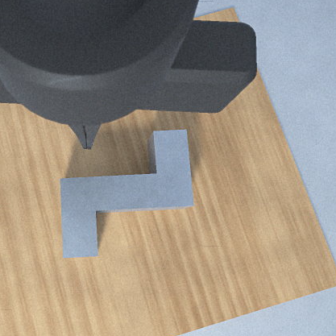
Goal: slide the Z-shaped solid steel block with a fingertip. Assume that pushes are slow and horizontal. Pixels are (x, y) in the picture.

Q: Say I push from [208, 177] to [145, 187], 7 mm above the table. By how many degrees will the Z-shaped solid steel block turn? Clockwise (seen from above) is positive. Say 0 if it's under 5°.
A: 0
